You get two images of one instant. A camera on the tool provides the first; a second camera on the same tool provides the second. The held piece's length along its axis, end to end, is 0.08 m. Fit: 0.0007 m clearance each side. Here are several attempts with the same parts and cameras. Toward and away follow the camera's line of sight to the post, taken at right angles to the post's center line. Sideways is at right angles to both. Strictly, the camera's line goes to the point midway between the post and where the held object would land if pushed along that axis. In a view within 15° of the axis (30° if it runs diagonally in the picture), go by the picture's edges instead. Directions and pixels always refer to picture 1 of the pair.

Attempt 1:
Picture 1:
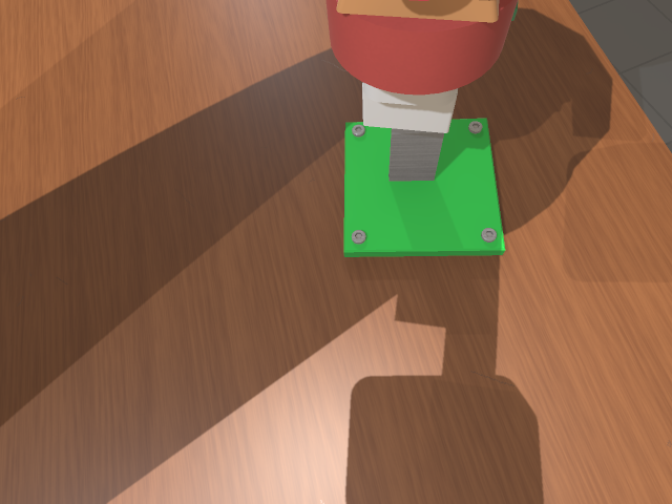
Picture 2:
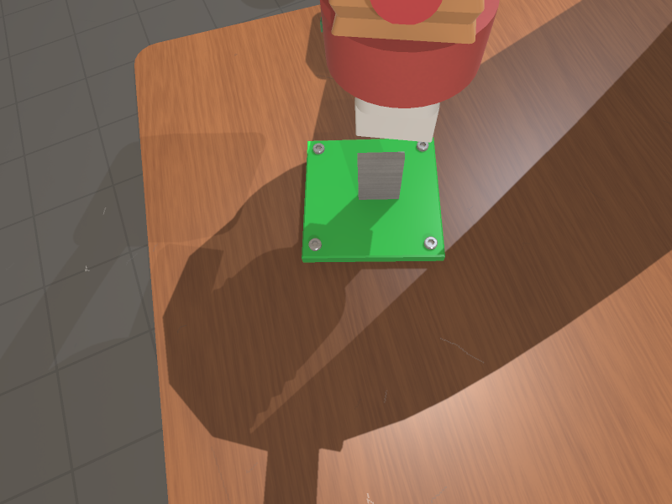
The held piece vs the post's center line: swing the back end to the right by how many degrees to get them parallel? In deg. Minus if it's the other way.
0

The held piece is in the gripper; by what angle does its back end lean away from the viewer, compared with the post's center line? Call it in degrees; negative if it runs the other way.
0

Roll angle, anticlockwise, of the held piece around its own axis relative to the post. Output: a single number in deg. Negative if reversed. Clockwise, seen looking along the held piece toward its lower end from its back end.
-9
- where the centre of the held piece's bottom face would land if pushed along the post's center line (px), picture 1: (404, 138)

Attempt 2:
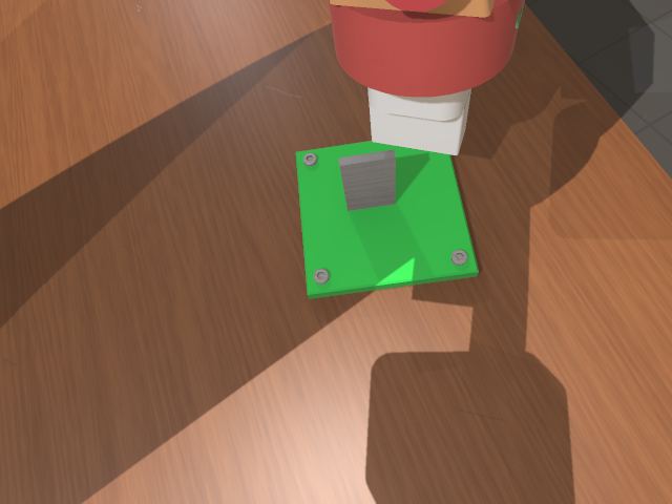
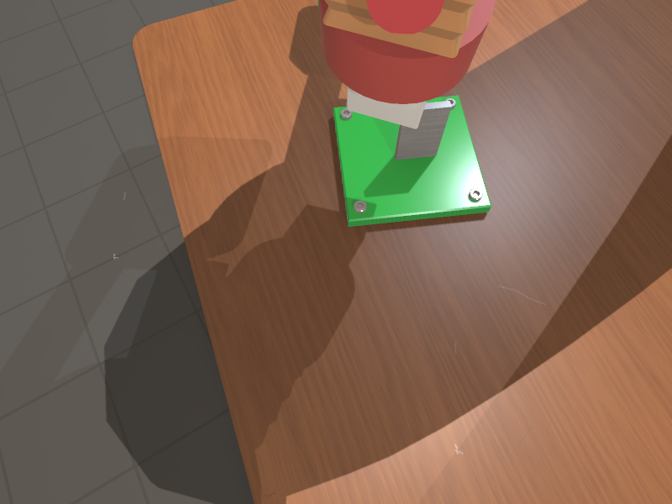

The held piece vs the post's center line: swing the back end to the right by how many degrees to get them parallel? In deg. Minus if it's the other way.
1

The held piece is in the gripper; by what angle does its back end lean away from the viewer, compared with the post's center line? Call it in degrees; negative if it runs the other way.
9

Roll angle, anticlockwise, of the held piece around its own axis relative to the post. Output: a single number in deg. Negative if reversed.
-24
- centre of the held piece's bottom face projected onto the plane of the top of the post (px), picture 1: (417, 144)

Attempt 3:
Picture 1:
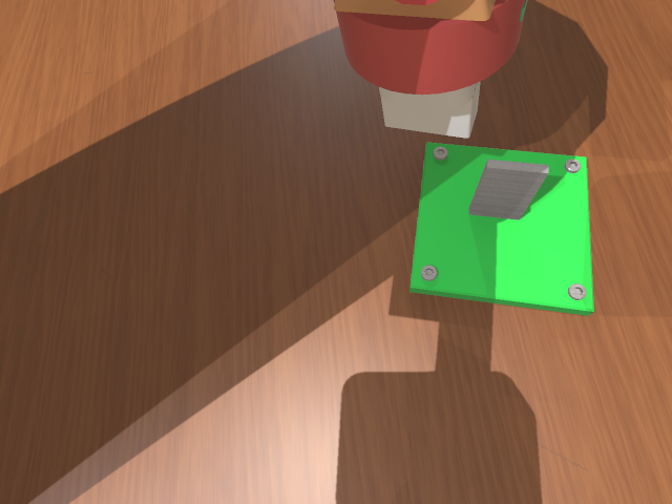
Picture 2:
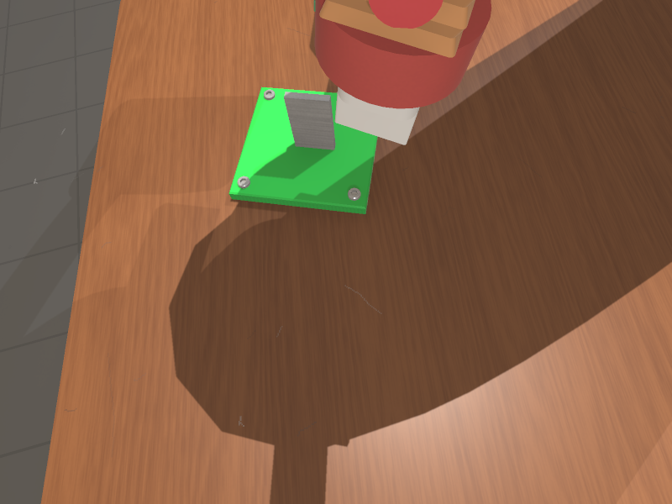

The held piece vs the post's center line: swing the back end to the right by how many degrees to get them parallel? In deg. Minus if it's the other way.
8

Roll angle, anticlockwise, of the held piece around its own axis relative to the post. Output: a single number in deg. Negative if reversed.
-10
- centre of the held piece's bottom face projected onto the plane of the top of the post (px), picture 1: (429, 125)

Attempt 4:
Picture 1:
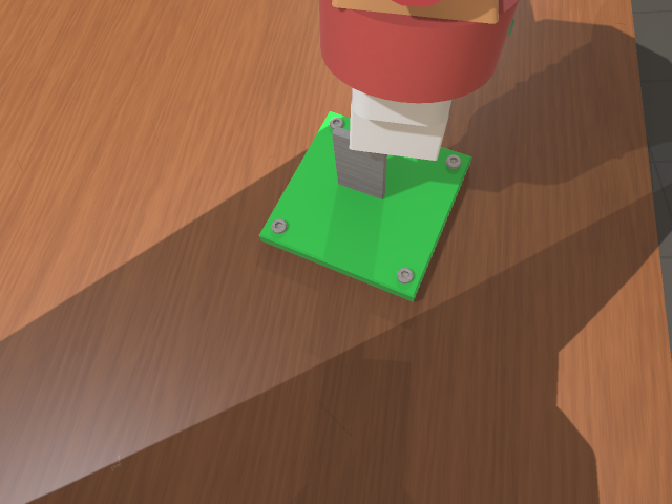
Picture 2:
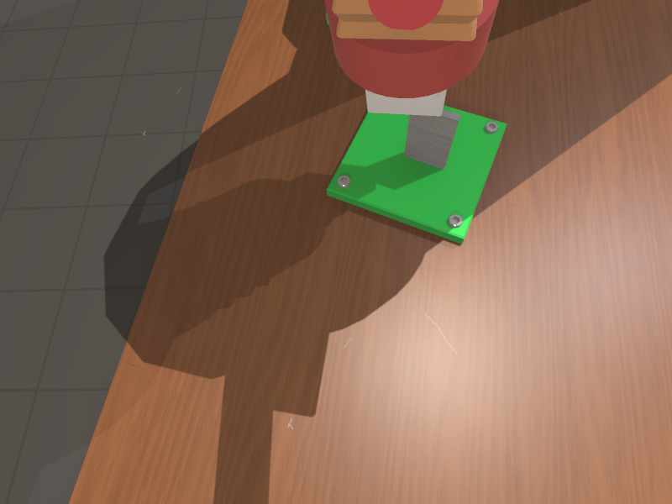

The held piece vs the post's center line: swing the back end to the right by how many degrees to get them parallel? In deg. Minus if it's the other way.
-4

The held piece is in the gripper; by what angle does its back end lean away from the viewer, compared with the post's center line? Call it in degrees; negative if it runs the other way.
9

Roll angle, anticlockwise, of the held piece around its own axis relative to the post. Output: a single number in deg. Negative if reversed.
15
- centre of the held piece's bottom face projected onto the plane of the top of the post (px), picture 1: (394, 146)

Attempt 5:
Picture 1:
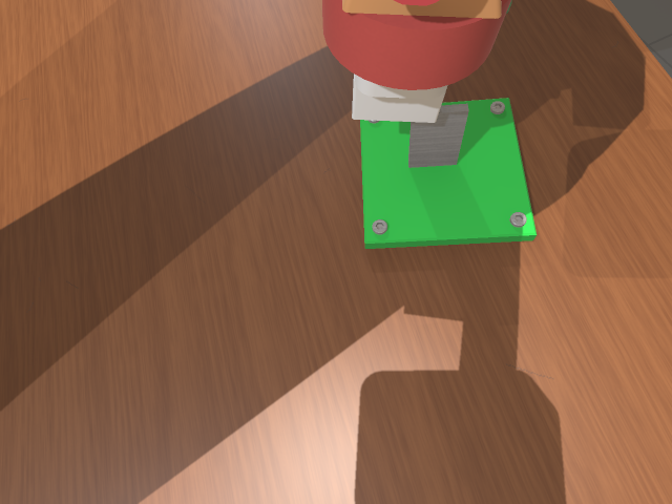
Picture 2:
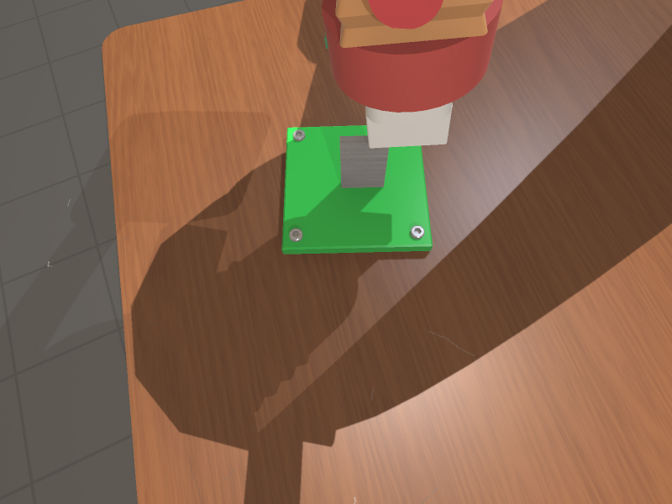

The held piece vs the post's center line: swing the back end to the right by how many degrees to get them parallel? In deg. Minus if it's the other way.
-6

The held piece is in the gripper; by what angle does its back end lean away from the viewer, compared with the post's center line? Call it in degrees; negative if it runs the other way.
-2

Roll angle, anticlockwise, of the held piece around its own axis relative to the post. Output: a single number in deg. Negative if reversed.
-3
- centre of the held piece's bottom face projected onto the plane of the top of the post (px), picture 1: (393, 112)
